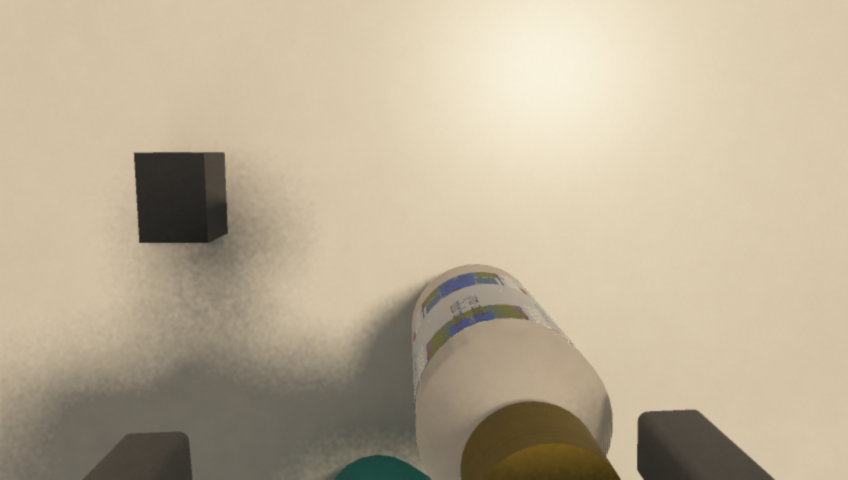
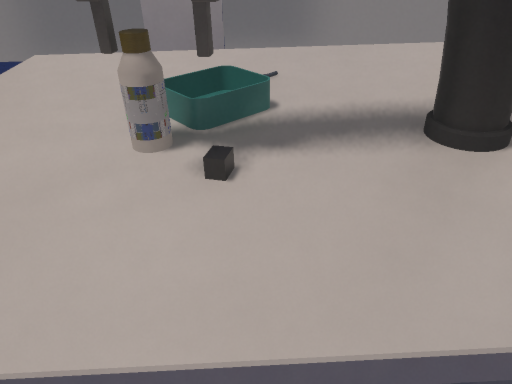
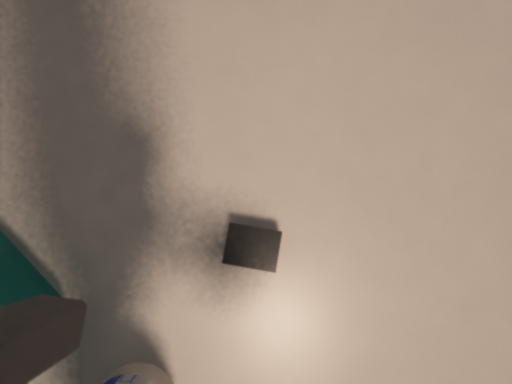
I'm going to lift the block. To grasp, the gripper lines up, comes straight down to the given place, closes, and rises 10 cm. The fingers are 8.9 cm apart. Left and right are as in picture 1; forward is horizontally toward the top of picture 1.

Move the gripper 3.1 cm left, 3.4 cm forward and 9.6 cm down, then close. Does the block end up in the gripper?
No
